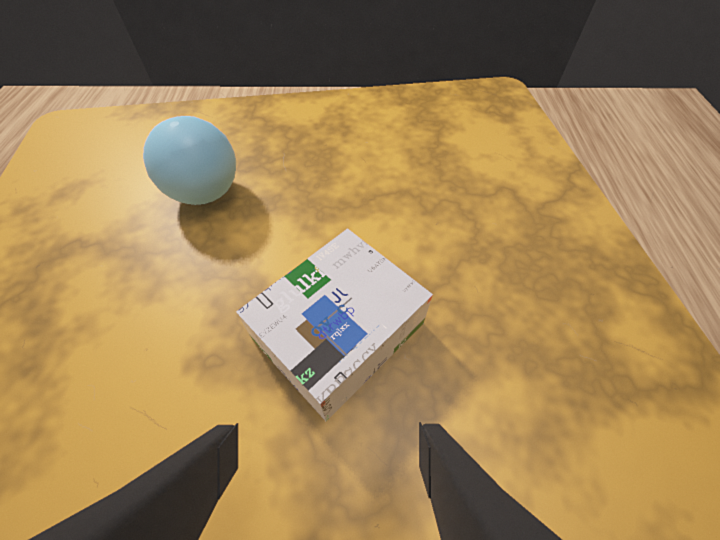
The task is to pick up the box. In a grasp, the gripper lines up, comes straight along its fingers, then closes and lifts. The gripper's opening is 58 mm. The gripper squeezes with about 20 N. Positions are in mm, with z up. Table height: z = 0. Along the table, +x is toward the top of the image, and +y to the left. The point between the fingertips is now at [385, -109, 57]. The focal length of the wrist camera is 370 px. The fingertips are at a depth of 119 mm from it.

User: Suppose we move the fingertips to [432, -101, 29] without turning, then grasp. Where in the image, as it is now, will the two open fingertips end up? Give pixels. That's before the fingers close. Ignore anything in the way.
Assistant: [258, 342] and [385, 342]

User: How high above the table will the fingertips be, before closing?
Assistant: 29 mm

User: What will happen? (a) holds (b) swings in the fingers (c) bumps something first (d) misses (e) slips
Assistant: c
